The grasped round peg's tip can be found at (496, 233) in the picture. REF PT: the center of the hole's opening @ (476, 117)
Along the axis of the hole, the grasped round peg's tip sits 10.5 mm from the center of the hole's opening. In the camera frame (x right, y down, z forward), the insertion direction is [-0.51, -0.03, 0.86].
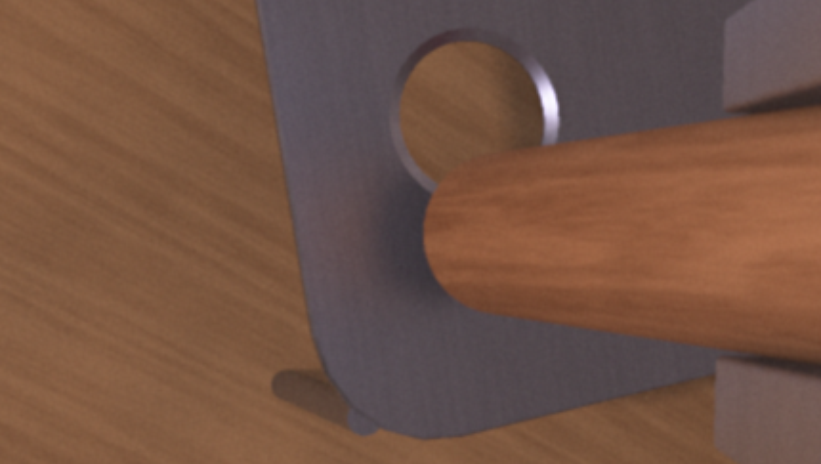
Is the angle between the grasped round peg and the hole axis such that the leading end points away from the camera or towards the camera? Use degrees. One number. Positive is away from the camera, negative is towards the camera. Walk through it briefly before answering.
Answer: If it were straight, the grasped round peg would be seen about 22° from end-on
It's seen about 21° from end-on
Its rear end leans 22 - 21 = 1° towards the camera, so its leading end points away from the camera
Answer: 1

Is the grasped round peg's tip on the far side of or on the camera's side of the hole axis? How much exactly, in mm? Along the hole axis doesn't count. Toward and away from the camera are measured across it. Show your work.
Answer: Leading end at (496, 233), hole at (476, 117)
Gap along the axis ≈ 10.5 mm
Pushed straight in, it lands at (467, 233)
Its miss has a component of 21.9 px towards the camera
Scale that way ≈ 6.79 px/mm
Offset = 21.9 / 6.79 = 3.2 mm
Answer: 3.2 mm to the camera's side
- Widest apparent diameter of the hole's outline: 156 px
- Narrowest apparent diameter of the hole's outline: 144 px
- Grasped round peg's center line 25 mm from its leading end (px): (573, 234)
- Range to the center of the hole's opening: 18.6 cm
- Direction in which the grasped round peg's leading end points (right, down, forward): [-0.49, -0.03, 0.87]
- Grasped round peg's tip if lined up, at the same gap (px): (505, 111)
